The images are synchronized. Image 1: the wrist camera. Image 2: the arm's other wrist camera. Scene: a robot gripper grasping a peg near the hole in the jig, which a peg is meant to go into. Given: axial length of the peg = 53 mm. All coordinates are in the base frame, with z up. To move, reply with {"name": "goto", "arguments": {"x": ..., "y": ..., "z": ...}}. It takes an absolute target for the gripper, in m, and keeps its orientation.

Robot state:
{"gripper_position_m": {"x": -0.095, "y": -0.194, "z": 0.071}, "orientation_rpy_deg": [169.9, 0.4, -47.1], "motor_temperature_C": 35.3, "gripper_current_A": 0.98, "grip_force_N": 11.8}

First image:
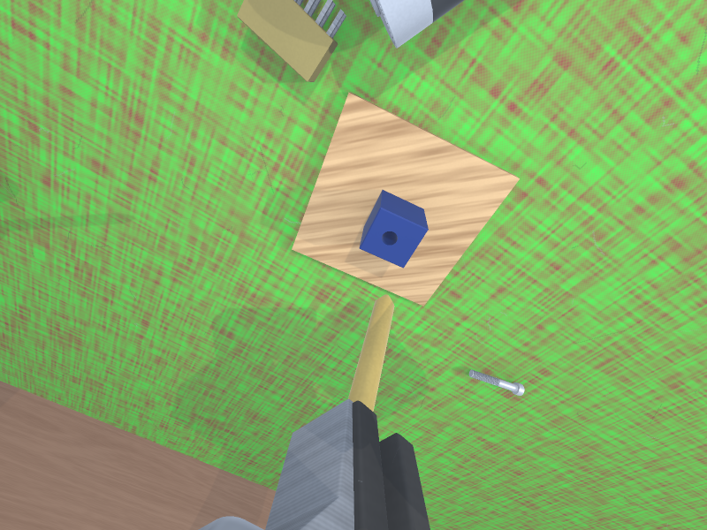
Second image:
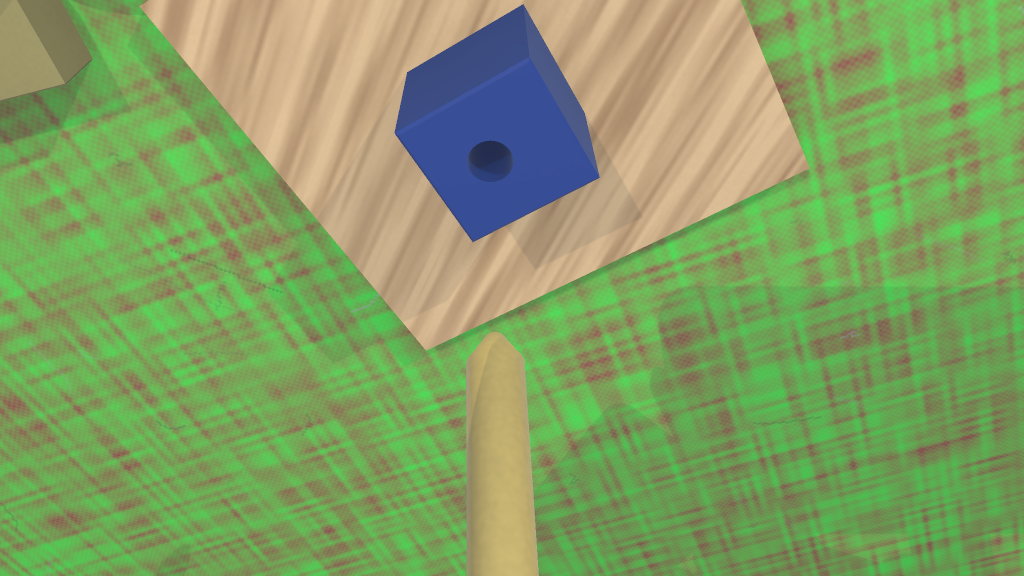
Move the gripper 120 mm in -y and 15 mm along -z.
{"name": "goto", "arguments": {"x": -0.095, "y": -0.314, "z": 0.056}}
